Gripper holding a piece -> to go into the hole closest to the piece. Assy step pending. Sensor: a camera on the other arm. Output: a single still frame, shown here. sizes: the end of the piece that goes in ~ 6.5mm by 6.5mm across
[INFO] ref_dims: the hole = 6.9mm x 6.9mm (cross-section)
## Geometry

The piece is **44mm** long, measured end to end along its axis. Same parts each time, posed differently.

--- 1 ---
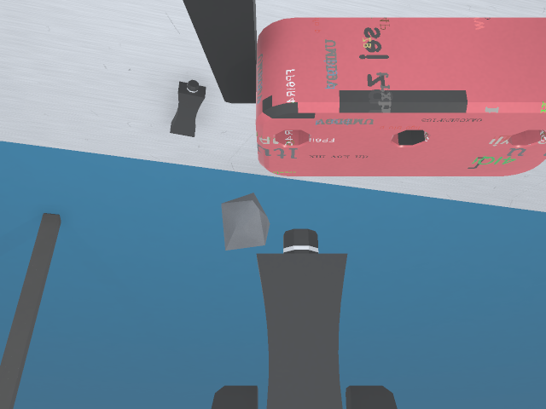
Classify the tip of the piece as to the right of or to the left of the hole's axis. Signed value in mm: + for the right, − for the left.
+1

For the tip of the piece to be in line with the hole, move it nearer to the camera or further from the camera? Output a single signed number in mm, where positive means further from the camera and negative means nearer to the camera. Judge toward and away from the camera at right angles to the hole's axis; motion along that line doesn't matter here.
-3

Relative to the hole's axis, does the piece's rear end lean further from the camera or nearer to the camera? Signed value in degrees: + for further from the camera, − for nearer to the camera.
0

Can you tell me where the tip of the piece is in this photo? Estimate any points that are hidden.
(300, 233)

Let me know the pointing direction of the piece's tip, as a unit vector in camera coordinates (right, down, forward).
[0.00, -0.93, 0.36]

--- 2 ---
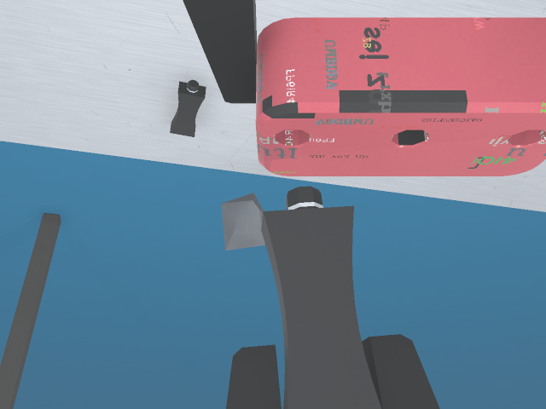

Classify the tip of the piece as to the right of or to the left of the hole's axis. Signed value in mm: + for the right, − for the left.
+2

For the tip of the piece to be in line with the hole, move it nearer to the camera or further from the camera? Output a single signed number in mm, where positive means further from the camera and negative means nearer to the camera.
0

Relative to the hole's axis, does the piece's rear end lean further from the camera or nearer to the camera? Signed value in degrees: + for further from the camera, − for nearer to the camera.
-2

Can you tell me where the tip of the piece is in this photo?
(302, 192)

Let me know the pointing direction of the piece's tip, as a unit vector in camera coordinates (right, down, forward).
[-0.09, -0.91, 0.40]

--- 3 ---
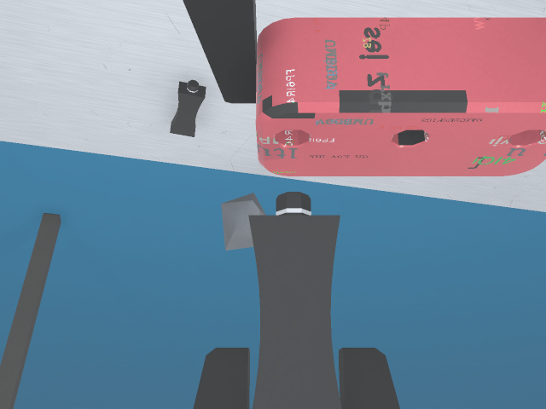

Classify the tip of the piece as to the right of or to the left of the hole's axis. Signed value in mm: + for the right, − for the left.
0

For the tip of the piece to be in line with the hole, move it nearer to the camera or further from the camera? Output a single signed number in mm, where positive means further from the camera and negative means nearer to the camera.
0

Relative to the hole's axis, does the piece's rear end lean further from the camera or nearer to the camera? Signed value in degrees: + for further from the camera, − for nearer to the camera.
0

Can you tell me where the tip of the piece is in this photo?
(293, 197)

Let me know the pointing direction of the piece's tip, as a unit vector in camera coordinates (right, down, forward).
[0.00, -0.93, 0.36]

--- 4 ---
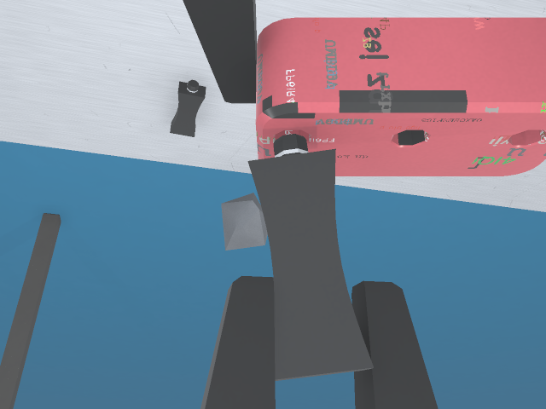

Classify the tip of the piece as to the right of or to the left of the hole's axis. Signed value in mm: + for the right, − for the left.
-1

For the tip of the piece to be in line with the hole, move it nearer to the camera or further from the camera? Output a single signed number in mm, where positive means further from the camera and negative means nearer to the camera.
+1

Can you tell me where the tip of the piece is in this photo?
(289, 141)

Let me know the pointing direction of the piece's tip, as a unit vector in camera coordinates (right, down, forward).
[-0.11, -0.93, 0.36]
